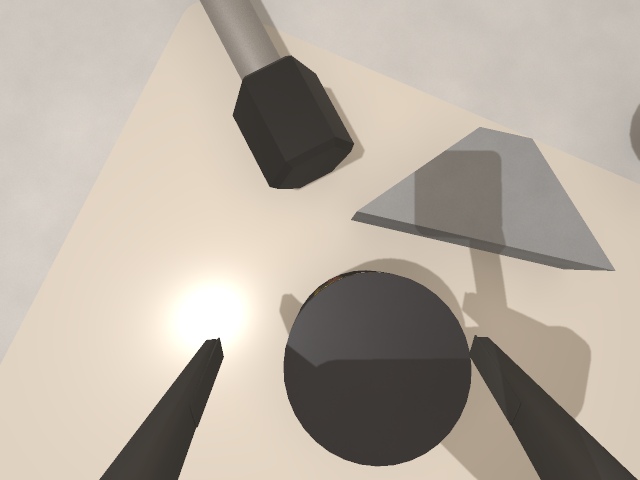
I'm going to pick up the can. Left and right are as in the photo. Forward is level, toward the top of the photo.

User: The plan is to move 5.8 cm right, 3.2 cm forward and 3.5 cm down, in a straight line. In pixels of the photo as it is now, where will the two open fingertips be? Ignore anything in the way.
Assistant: (358, 265) and (546, 263)

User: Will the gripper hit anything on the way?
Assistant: Yes.
